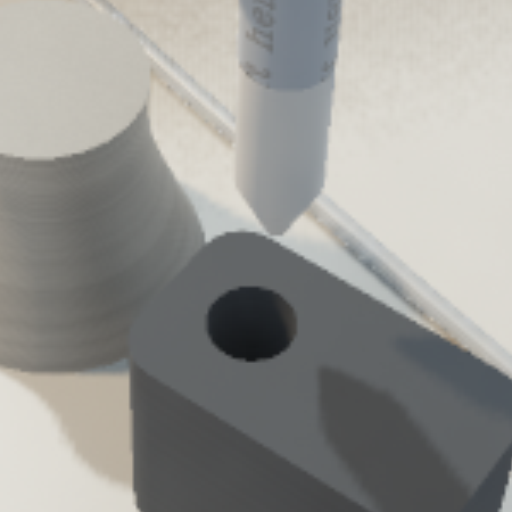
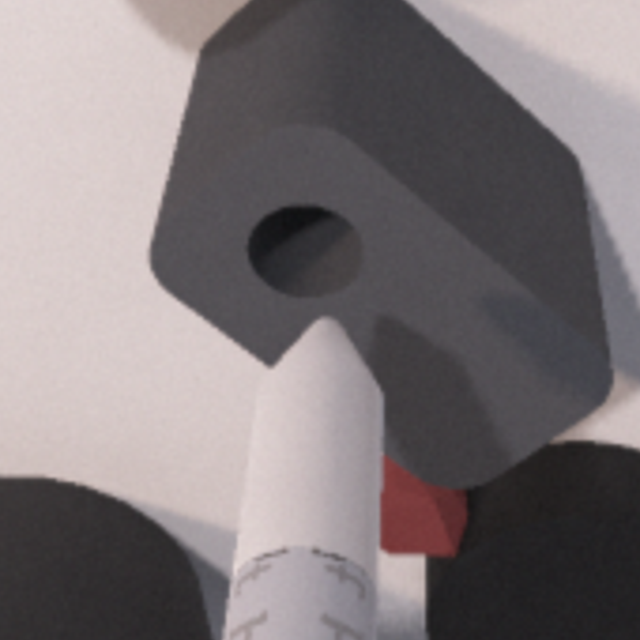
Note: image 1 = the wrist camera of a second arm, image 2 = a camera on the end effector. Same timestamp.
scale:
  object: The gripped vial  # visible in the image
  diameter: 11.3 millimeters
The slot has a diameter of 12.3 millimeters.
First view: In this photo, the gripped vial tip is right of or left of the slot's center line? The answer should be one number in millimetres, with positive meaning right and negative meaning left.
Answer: 2
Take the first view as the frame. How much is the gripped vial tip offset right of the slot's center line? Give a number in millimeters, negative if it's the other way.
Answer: 2
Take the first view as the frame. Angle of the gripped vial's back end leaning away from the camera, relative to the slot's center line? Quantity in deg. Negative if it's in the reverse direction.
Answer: 0
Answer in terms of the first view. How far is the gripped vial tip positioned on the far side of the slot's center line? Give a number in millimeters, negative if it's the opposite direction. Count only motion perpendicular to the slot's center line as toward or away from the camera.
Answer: 4
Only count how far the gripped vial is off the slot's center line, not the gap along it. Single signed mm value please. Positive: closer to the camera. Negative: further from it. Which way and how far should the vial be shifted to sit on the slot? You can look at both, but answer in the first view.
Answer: 4
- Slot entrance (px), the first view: (251, 323)
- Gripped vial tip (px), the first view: (275, 227)
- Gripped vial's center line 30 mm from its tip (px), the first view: (286, 65)
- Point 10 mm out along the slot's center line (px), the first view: (254, 278)
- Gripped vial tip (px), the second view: (326, 329)
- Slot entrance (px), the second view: (305, 252)
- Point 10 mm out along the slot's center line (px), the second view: (298, 313)
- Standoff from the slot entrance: 16 mm
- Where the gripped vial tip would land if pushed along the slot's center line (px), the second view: (335, 228)
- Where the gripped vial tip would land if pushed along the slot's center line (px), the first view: (271, 301)
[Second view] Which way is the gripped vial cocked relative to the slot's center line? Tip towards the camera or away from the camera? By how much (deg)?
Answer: 0°
